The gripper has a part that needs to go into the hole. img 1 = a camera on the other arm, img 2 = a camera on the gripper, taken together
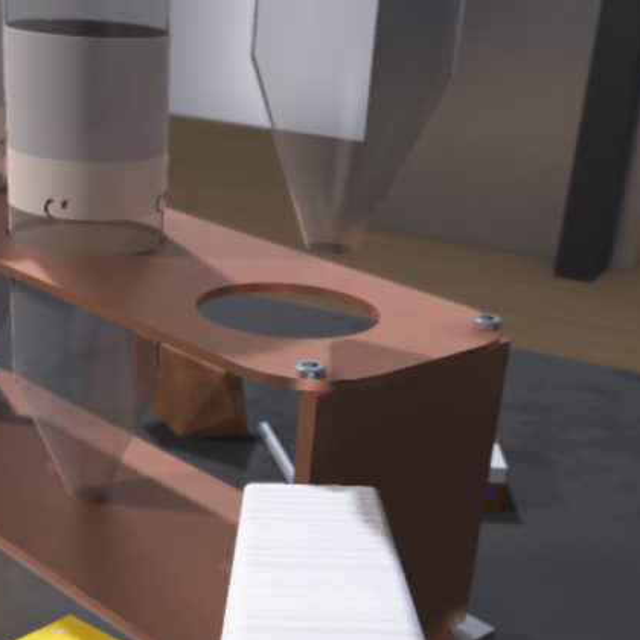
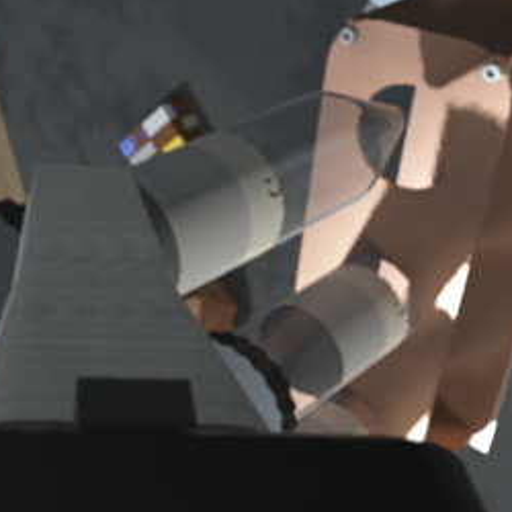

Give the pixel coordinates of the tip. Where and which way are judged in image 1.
(330, 248)
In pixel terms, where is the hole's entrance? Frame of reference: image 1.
(288, 309)
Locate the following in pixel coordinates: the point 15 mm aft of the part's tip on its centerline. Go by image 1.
(343, 139)
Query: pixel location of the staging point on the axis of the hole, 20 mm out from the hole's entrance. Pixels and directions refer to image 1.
(298, 175)
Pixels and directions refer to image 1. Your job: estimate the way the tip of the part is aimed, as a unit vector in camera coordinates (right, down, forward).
[-0.09, 0.89, 0.44]
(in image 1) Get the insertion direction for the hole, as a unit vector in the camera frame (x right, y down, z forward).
[-0.06, 0.89, 0.46]
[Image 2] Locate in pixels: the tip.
(392, 119)
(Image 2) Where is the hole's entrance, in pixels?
(405, 137)
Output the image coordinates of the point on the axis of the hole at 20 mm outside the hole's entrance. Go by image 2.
(359, 162)
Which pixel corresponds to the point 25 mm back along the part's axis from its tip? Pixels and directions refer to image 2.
(327, 150)
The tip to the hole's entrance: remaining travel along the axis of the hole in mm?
12 mm
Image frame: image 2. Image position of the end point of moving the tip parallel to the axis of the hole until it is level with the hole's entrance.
(418, 106)
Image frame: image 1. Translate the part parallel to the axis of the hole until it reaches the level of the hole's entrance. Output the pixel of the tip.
(323, 327)
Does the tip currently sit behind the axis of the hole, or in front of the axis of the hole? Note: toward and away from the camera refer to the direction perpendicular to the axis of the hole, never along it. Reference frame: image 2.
In front
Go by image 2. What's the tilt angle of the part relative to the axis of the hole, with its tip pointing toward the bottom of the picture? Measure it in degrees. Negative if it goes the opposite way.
1
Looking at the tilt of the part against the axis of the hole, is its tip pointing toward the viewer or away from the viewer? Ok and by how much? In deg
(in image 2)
1° toward
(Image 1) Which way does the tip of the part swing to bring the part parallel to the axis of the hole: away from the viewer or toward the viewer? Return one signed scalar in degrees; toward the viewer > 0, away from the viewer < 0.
-1
